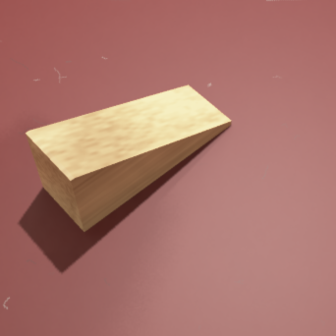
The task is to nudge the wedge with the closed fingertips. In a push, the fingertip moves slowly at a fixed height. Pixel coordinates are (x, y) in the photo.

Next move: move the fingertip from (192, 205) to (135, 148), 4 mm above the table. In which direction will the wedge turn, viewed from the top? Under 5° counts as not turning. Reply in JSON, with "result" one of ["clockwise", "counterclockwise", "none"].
{"result": "counterclockwise"}
